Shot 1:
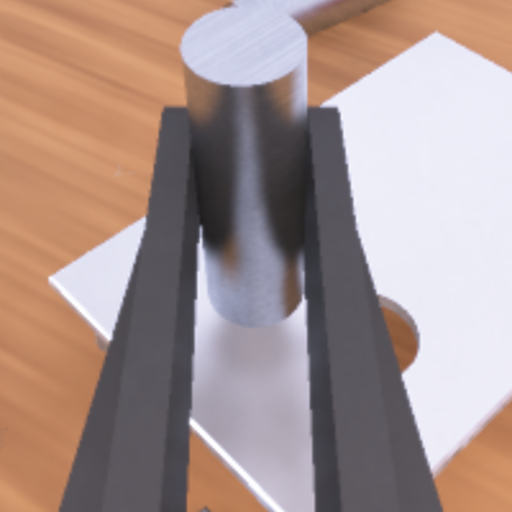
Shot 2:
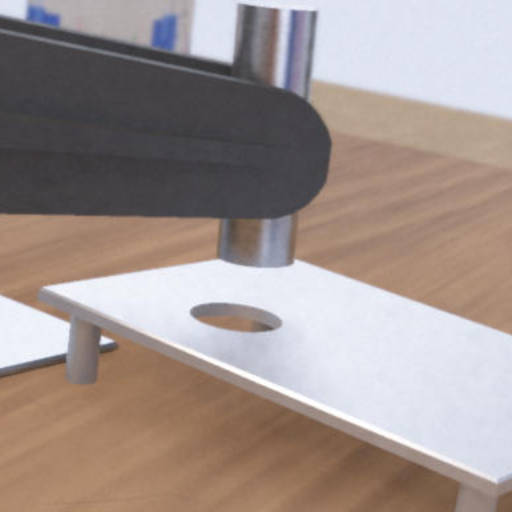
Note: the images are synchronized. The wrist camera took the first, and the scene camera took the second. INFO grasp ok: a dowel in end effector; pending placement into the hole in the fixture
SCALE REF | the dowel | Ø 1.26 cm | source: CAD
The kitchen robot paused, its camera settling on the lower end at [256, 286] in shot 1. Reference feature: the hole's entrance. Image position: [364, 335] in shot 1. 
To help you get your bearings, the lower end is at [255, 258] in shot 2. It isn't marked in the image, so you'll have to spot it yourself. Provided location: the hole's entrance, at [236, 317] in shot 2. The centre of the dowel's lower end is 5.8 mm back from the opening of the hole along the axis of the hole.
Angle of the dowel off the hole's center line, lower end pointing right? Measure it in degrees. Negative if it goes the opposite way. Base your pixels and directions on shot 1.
1.7
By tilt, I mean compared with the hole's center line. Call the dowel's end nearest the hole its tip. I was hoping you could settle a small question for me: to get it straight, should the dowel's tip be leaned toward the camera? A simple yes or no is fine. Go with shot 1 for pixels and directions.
Yes
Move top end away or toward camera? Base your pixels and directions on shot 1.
away
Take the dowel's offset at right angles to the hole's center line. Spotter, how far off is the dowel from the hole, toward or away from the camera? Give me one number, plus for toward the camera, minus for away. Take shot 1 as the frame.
-2.0 mm
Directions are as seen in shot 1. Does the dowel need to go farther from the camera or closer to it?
Closer to the camera, by 2.0 mm.
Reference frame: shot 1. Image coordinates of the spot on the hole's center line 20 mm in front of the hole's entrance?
[378, 232]
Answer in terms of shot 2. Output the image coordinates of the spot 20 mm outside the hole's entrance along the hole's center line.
[253, 189]
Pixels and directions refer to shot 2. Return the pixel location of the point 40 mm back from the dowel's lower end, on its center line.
[278, 5]
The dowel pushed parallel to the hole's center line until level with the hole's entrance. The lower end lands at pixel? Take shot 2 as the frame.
[250, 292]
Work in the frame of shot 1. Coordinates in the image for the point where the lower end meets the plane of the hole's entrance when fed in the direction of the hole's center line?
[255, 313]
